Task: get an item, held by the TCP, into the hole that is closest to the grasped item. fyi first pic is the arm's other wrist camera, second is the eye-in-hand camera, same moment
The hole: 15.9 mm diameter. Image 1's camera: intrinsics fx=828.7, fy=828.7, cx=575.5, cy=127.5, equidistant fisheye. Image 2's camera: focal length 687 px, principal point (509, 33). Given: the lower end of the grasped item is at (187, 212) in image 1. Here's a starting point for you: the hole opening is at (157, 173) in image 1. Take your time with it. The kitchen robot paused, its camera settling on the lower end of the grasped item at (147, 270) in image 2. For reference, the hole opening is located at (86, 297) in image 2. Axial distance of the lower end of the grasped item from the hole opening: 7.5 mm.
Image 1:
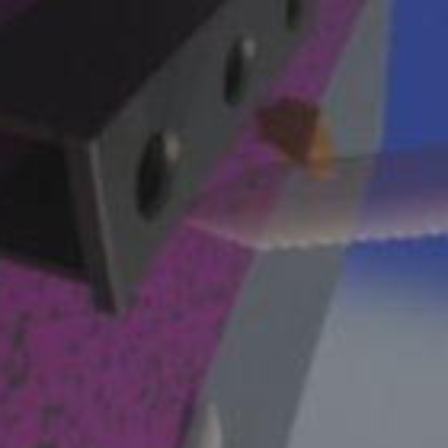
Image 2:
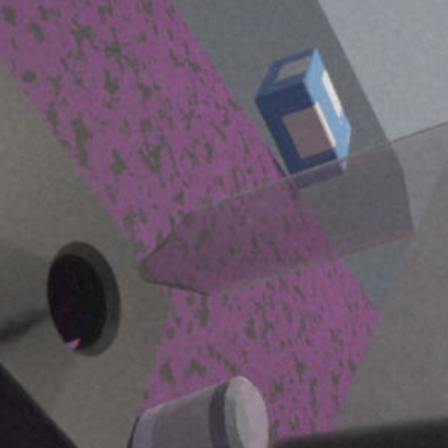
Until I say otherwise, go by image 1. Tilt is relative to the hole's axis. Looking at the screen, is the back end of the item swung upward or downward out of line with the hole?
upward

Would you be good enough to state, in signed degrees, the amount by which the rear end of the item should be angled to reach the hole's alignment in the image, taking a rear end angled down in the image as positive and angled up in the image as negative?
+16.2°

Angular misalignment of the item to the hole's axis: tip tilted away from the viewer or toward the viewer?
away

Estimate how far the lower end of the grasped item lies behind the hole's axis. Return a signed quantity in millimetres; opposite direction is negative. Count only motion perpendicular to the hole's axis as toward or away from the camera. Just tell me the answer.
1.3

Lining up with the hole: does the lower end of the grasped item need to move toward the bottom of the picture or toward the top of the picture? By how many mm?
6.0 mm up

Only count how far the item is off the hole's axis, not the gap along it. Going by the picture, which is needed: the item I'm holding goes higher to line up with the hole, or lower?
higher

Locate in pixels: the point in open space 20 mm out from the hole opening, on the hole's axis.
(252, 194)

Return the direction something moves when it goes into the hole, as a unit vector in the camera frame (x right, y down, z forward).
[-0.98, -0.19, -0.08]

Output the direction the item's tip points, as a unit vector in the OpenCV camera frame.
[-0.99, 0.10, -0.07]

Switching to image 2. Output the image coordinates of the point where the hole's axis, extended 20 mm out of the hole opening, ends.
(202, 255)

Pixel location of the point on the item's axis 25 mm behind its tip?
(265, 232)

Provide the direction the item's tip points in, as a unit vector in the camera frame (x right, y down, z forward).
[-0.91, 0.34, 0.23]

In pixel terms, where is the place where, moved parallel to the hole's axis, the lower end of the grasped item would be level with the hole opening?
(106, 285)

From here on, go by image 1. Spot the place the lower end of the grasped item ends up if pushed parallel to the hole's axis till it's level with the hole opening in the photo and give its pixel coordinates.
(153, 204)
